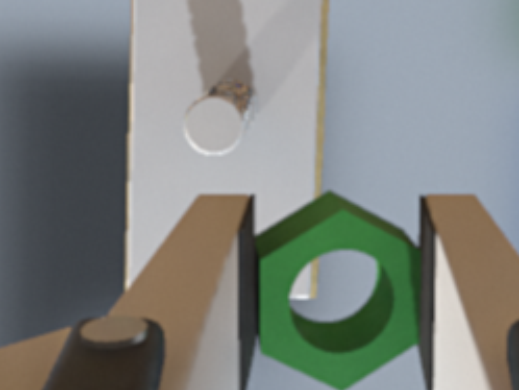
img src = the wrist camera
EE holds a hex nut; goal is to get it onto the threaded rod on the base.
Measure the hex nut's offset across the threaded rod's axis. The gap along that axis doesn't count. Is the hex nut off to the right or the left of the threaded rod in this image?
The right
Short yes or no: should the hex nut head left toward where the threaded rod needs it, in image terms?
Yes
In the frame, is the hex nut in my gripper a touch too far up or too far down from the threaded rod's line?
down
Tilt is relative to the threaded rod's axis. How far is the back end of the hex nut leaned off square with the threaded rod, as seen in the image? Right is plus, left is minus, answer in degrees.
10.1°
